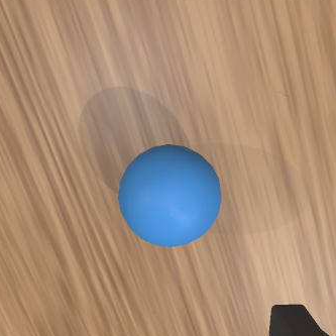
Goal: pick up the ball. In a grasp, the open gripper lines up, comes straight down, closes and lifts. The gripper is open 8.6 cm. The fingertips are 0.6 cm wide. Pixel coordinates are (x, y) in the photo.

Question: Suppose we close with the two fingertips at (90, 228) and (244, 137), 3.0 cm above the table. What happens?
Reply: It's held firmly, and lifts cleanly.
